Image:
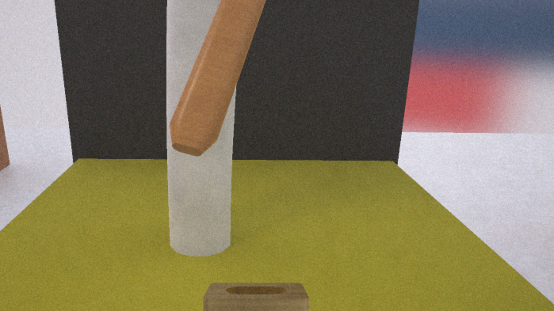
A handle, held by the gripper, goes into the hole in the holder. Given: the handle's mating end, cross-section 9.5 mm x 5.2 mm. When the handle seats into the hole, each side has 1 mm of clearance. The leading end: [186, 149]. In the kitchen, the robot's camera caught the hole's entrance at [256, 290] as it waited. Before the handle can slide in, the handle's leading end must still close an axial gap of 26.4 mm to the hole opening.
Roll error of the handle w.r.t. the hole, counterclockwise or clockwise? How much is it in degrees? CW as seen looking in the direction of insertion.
counterclockwise, 3 deg
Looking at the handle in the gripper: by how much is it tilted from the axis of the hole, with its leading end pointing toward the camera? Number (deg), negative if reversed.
24
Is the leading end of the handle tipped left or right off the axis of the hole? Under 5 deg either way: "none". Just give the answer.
left
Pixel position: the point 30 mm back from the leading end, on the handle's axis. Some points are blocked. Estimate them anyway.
[230, 34]
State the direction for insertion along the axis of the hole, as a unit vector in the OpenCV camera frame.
[0.00, 1.00, -0.04]
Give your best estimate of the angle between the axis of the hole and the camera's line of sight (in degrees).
78 deg
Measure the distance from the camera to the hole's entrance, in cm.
8.8 cm
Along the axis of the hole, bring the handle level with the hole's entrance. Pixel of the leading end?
[185, 292]
